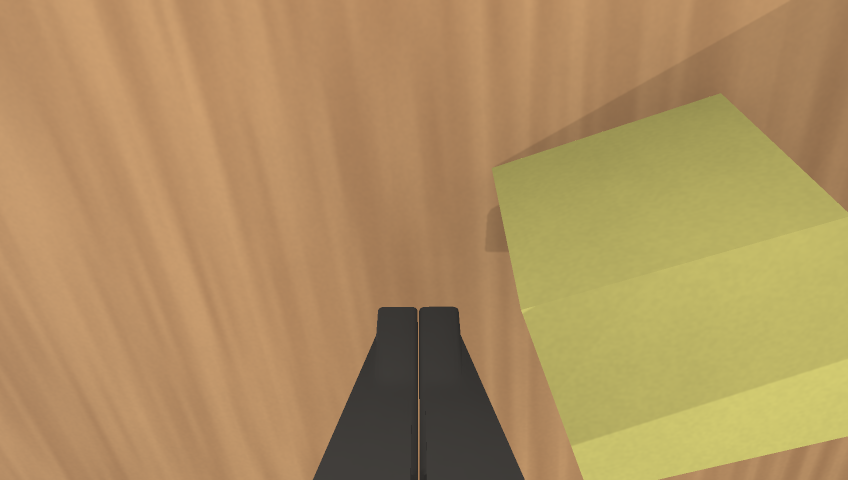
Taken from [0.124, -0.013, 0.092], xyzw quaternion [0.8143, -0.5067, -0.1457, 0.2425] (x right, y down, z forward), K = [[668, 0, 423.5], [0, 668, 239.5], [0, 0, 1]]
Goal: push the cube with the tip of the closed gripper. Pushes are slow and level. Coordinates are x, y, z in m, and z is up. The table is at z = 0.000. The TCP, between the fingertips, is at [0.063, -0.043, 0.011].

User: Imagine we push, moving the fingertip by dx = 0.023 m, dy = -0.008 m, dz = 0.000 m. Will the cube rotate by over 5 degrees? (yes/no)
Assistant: yes
